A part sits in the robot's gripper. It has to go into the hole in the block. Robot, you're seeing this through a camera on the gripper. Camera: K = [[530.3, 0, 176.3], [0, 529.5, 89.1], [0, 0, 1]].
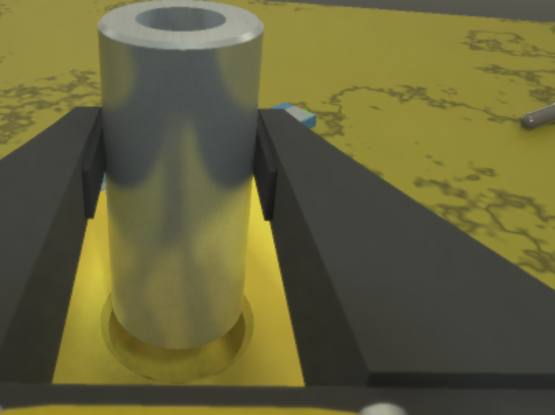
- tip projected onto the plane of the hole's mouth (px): [177, 318]
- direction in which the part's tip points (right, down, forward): [-0.01, 0.92, 0.39]
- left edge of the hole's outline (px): [109, 314]
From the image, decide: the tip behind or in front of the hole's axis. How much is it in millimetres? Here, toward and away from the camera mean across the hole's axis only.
in front, 1.1 mm
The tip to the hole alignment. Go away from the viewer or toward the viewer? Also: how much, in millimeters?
away, 1.1 mm
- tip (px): [177, 294]
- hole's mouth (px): [177, 315]
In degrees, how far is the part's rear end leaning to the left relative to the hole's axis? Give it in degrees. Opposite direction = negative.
0
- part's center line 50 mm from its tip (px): [179, 110]
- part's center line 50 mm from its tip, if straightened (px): [179, 110]
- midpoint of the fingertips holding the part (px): [179, 128]
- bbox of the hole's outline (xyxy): [108, 267, 245, 374]
